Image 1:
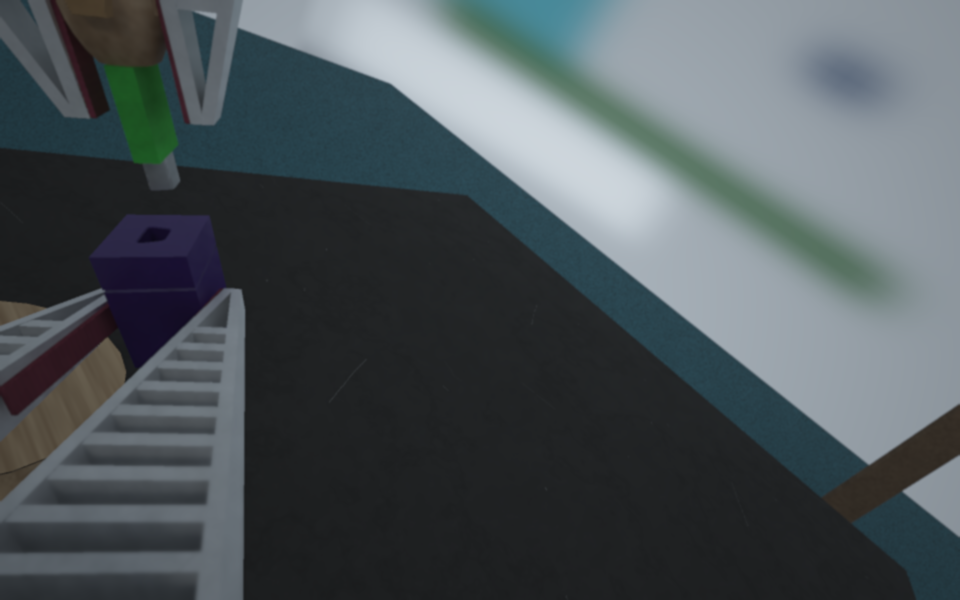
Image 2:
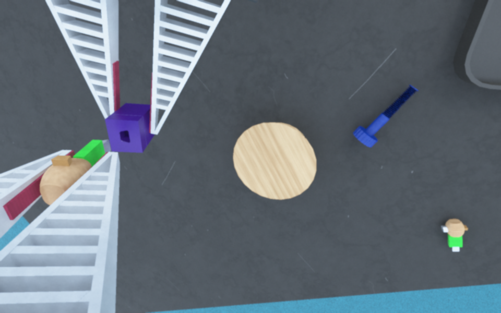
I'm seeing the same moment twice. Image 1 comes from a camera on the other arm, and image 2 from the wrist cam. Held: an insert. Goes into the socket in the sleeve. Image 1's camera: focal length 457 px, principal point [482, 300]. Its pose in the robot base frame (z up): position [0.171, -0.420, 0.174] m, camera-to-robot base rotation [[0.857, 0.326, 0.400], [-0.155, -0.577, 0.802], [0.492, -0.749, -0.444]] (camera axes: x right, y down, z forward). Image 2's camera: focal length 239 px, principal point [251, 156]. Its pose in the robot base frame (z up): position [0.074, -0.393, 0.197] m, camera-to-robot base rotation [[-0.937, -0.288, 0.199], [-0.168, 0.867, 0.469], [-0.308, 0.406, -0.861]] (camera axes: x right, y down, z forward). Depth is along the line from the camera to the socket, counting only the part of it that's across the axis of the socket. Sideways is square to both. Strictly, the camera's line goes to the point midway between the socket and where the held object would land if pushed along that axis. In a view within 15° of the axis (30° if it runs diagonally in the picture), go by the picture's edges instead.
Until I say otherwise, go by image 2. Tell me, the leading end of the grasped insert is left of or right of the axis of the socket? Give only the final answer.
Left

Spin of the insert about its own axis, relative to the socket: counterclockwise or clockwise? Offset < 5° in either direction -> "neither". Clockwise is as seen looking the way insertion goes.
neither
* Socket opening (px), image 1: [155, 234]
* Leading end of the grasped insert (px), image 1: [166, 184]
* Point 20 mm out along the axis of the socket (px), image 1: [116, 113]
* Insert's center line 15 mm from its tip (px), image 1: [138, 85]
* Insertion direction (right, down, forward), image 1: [-0.12, 0.82, 0.56]
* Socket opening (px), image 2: [124, 136]
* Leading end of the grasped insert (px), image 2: [105, 145]
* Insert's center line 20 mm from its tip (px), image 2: [79, 171]
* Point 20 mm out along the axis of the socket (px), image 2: [103, 158]
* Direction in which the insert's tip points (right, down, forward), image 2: [-0.08, -0.49, 0.87]
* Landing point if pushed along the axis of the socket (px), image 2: [115, 135]
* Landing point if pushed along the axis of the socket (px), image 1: [180, 234]
